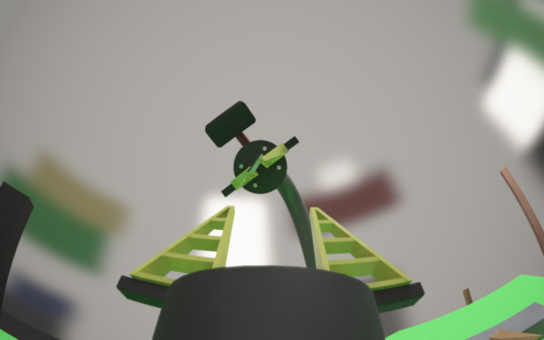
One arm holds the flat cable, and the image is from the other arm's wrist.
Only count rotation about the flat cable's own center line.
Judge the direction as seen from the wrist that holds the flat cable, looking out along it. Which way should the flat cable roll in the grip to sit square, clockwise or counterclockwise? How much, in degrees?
19 deg counterclockwise
